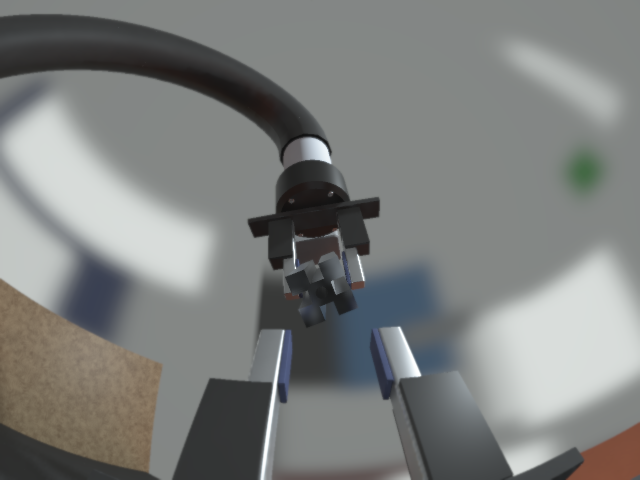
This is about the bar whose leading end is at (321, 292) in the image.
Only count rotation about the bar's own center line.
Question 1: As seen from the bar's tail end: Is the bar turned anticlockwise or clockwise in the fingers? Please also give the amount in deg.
Clockwise, 13 degrees
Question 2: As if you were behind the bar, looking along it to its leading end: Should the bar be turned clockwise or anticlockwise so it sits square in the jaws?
Anticlockwise
